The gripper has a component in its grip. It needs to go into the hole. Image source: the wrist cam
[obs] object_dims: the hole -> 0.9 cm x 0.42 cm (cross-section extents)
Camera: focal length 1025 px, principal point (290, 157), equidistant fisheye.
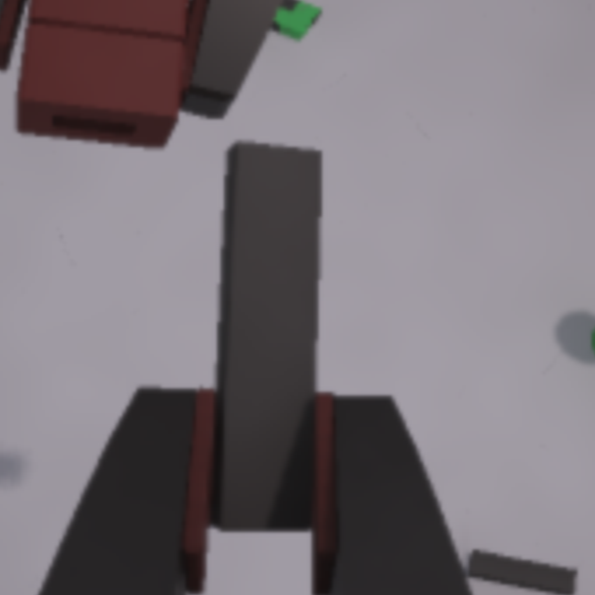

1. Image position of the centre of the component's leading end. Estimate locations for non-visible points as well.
(274, 150)
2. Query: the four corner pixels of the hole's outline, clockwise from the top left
(53, 115), (137, 124), (132, 136), (52, 126)
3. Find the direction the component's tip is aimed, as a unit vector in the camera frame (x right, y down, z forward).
[0.03, -0.96, 0.26]
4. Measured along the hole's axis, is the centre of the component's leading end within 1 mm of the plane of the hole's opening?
no
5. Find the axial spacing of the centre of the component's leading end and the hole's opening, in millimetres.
4.5 mm
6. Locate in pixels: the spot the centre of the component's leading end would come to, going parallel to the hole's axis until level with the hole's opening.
(276, 106)
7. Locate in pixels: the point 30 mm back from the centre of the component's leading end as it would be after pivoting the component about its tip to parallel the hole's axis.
(259, 461)
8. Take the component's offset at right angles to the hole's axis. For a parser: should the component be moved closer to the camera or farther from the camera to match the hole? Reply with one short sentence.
It should be moved farther from the camera.
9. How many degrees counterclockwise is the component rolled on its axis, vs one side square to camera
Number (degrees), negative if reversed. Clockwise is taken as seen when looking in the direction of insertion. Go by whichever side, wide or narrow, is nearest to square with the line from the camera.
-16
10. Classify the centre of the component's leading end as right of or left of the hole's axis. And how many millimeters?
right, 18.7 mm
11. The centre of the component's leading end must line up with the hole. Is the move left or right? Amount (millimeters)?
left, 18.7 mm
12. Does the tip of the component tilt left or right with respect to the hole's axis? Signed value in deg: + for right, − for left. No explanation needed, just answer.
-1
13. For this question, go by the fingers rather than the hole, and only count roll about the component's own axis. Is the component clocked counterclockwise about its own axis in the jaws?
no
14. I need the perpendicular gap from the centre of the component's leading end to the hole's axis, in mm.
21.5 mm
